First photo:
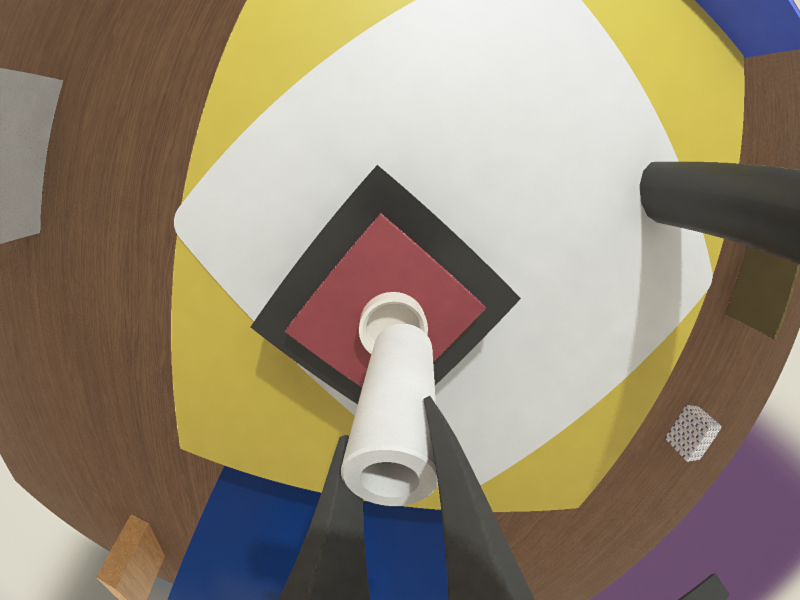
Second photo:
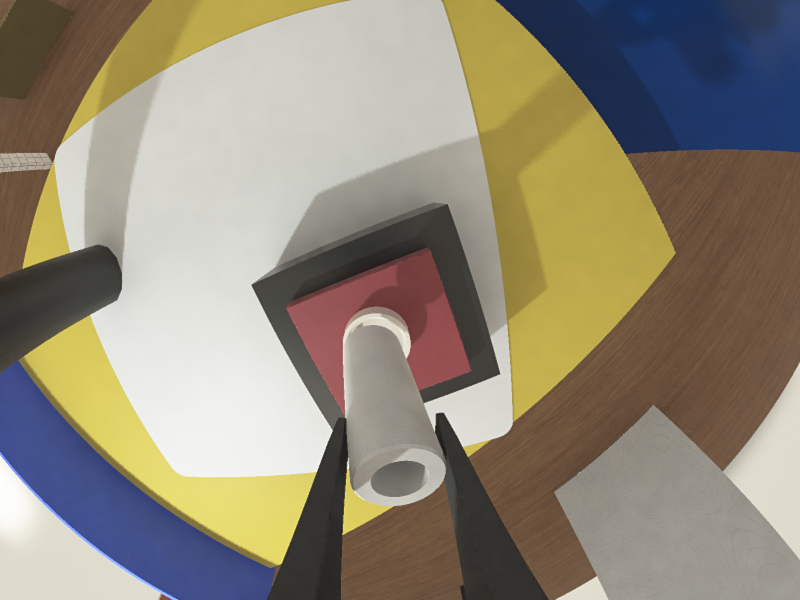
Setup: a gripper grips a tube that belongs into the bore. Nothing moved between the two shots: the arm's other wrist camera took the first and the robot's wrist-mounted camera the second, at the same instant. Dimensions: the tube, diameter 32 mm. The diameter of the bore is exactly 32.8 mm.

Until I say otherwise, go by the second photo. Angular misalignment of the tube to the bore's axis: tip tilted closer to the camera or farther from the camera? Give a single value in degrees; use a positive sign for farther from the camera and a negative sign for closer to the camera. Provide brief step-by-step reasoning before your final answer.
Tip at (372, 351)
50 mm back along its center line: (384, 408)
If it were straight, that would be at (370, 406)
The difference has a component of 2.1 px farther from the camera
At about 1.92 px/mm, that's 2.1 / 1.92 = 1.1 mm
Its tail end leans asin(1.1 / 50) = 1° that way, so its tip points closer to the camera
Answer: -1
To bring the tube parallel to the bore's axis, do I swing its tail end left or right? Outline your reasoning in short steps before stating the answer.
Tip at (372, 351)
50 mm back along its center line: (384, 408)
If it were straight, that would be at (370, 406)
The difference has a component of 14.2 px right
At about 2.44 px/mm, that's 14.2 / 2.44 = 5.8 mm
Its tail end leans asin(5.8 / 50) = 7° that way, so its tip points left
Answer: Left
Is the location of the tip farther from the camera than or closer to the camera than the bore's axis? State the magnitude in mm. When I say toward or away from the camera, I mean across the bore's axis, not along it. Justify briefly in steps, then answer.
The second photo: tip at (372, 351), bore at (376, 345)
The first photo: tip at (402, 350), bore at (393, 330)
Let g be the gap along the axis, d the offset away from the second photo's camera, and s the offset to the right in the second photo
s ≈ -2.5 mm
In the second photo it looks 3.7 mm out along the axis: 0.44 g + 0.9 d + 0.01 s = 3.7
In the first photo it looks 11.1 mm out along the axis: 0.4 g - 0.86 d + 0.31 s = 11.1
Solving: g = 18.8 mm, d = -5.1 mm
Answer: Closer, 5.1 mm
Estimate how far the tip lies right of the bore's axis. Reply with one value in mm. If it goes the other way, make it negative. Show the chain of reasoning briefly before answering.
Tip at (372, 351), bore at (376, 345)
Gap along the axis ≈ 18.7 mm
Pushed straight in, it lands at (372, 337)
Its miss has a component of 4.1 px left
Scale that way ≈ 1.67 px/mm
Offset = 4.1 / 1.67 = 2.5 mm
Answer: -2.5
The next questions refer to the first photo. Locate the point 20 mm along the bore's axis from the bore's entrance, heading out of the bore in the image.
(395, 345)
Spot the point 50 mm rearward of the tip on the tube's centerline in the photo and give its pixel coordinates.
(397, 408)
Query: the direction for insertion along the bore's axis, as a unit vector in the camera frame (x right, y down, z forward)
[-0.06, -0.31, 0.95]
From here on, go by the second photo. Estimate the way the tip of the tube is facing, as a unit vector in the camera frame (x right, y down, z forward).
[-0.17, -0.33, 0.93]
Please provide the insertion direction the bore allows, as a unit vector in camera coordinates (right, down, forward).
[-0.06, -0.31, 0.95]
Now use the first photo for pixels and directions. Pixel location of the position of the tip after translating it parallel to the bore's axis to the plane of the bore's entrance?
(400, 336)
